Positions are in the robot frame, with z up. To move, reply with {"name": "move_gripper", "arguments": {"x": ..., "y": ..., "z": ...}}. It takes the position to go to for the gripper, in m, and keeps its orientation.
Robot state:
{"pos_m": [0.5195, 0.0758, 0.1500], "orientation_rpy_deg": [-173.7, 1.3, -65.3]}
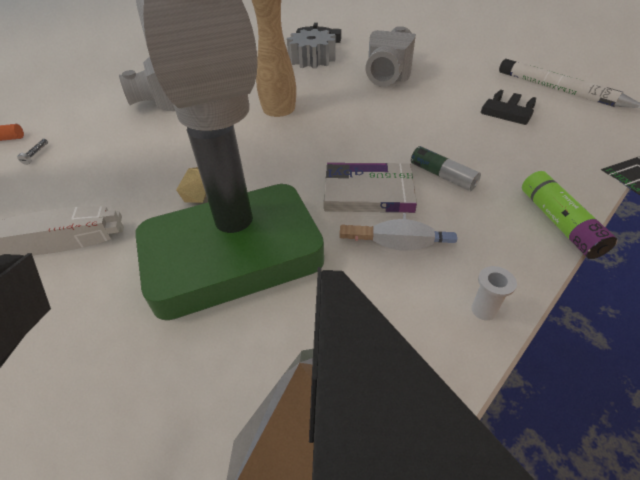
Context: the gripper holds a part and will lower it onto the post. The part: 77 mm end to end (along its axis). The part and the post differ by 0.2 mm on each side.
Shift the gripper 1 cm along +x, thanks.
{"name": "move_gripper", "arguments": {"x": 0.5295, "y": 0.0758, "z": 0.1500}}
